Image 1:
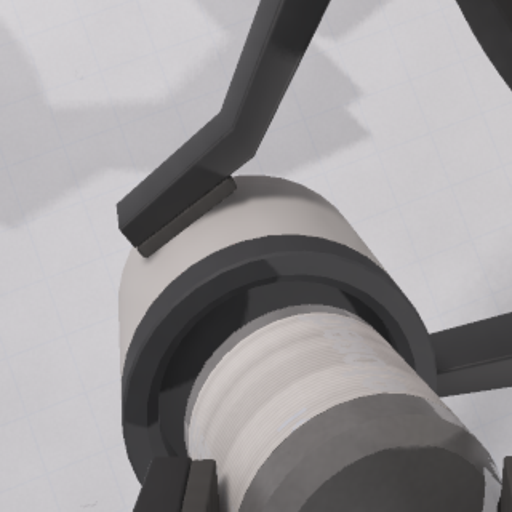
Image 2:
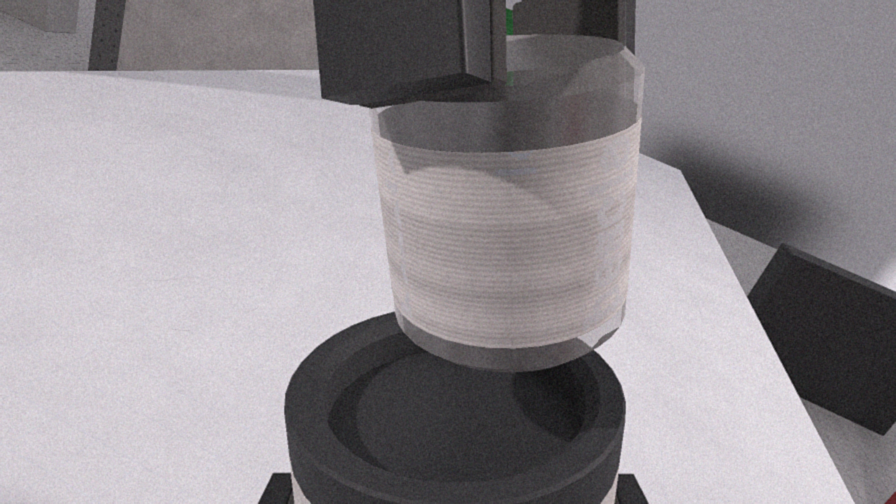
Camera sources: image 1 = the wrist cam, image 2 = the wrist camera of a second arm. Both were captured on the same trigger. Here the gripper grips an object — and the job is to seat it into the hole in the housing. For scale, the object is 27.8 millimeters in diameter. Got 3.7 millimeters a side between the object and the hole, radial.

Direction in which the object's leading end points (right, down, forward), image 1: [-0.37, -0.19, 0.91]
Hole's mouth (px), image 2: (455, 378)
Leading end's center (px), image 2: (508, 311)
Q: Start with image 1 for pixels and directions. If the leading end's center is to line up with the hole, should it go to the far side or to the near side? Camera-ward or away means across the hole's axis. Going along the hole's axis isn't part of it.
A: Far side
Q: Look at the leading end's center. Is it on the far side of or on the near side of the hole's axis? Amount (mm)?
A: 7.0 mm to the near side
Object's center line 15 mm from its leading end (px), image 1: (331, 467)
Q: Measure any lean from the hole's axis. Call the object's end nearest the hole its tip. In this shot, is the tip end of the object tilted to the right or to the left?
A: It's tilted to the left.
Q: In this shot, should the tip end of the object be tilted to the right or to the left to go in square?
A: It should be tilted to the right.
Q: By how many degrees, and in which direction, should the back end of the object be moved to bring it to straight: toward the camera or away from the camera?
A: 2.3°, toward the camera
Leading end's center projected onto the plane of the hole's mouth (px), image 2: (504, 389)
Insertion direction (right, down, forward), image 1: [-0.25, -0.19, 0.95]
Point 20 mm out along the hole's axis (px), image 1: (317, 488)
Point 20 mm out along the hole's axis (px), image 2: (456, 240)
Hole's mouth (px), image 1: (286, 404)
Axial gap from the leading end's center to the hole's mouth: 11.6 mm
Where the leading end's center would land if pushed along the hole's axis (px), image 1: (274, 360)
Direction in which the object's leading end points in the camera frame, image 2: [0.07, 0.89, 0.45]
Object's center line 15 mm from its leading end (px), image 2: (505, 198)
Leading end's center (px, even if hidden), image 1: (290, 402)
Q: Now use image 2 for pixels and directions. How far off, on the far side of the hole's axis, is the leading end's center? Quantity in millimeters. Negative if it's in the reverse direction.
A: -2.2
